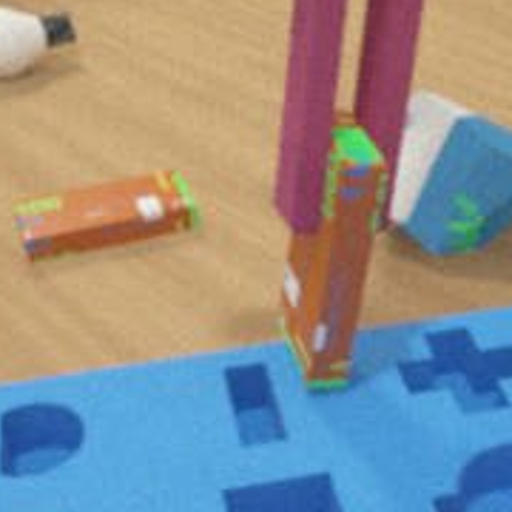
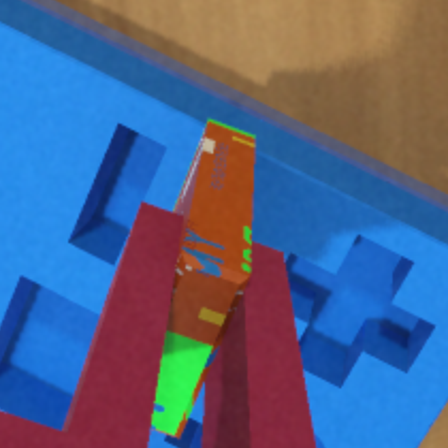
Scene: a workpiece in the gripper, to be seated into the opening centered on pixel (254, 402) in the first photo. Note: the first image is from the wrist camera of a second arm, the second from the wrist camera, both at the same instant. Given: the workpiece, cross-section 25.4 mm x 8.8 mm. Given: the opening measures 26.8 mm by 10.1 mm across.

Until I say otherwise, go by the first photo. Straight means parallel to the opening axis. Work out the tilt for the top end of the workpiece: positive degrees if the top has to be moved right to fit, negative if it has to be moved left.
-9°
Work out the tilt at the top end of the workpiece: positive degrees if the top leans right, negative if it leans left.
+9°
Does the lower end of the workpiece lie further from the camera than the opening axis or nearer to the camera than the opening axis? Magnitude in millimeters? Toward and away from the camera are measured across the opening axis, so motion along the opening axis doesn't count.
Further, 13.0 mm
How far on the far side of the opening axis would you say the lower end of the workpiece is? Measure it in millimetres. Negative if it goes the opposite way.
+13.0
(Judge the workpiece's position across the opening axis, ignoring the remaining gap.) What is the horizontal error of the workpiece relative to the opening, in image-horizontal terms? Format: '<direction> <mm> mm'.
right 12.9 mm
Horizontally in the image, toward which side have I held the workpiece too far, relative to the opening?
The right.
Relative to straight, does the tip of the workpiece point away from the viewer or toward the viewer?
toward
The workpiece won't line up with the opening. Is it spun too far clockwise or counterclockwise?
It's spun 3° too far counterclockwise.
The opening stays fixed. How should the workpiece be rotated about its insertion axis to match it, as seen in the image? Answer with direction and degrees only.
clockwise 3 degrees
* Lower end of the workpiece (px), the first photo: x=309, y=354
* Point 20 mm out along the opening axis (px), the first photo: x=249, y=330
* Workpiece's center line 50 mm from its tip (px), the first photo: x=343, y=157
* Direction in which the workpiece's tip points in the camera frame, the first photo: [-0.13, 0.81, 0.57]
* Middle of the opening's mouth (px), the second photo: x=116, y=196
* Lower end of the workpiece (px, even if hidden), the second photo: x=207, y=187
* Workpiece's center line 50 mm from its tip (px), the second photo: x=183, y=331
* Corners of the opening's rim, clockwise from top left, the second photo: x=118, y=122, x=167, y=147, x=114, y=266, x=67, y=242
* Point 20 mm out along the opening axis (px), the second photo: x=79, y=234
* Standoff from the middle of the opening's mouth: 2.2 mm
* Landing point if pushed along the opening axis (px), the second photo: x=209, y=184
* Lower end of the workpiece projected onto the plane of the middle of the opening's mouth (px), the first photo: x=309, y=362
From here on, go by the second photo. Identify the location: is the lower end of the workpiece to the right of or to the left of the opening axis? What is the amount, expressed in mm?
Right, 18.0 mm
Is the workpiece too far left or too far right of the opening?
right
